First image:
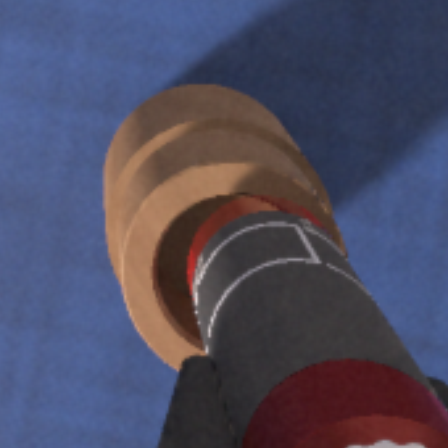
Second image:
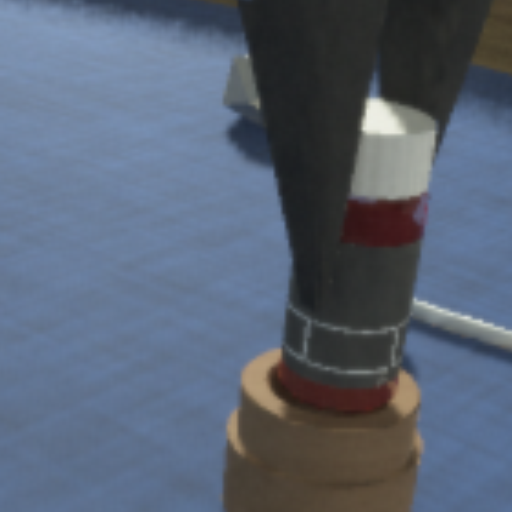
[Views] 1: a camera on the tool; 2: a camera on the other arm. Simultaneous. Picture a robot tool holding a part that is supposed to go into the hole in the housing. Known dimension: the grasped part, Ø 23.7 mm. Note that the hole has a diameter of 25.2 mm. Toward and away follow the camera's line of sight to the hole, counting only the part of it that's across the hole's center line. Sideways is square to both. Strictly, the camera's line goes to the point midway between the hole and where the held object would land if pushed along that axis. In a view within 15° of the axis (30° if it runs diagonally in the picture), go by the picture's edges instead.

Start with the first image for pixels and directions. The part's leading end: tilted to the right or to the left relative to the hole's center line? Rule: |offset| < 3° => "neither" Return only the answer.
neither
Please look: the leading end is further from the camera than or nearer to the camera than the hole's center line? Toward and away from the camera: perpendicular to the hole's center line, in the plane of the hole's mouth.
Nearer
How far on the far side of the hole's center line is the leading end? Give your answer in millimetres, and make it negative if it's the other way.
-1.3
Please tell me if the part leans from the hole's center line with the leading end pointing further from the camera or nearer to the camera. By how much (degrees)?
1° further
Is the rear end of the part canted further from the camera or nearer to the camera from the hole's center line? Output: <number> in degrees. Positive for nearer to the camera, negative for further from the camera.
1
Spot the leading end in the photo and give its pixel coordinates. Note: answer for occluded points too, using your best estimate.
x=260, y=264
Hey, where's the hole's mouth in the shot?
x=234, y=275
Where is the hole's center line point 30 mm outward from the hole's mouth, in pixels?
x=294, y=444
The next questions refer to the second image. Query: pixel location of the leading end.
x=336, y=388
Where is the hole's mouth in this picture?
x=331, y=384
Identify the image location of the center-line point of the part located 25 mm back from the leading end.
x=353, y=275
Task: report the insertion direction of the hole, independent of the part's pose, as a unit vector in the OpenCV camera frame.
[-0.05, 0.83, 0.56]
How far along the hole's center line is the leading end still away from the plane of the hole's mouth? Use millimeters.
1.5 mm
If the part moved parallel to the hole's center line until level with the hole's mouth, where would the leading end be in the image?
x=335, y=395
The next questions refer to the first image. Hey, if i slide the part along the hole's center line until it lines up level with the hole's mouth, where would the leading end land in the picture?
x=258, y=258
